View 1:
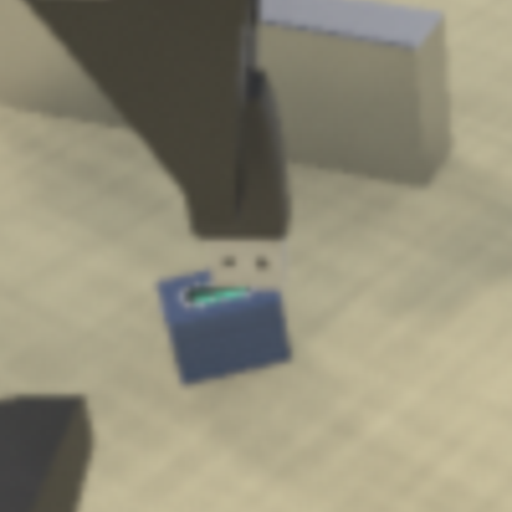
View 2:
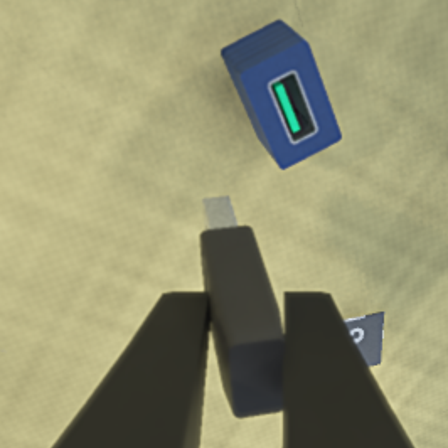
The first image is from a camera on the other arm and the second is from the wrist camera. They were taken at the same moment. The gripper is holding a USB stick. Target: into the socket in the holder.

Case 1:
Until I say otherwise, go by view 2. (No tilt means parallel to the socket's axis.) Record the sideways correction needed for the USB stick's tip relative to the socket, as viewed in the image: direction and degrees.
Left, 6°
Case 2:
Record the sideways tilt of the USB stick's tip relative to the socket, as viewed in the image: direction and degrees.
Right, 6°
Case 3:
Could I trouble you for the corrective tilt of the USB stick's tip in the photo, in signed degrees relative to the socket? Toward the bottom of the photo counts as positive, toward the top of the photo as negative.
+2°
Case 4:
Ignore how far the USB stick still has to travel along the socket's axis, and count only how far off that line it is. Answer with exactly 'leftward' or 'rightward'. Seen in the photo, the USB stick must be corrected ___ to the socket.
rightward
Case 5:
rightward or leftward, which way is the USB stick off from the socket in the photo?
leftward
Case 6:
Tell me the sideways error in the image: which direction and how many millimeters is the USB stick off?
Left, 19.5 mm
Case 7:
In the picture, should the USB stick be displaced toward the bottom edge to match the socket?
No
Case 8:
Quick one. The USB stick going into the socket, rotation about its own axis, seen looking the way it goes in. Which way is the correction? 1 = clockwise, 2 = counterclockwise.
2
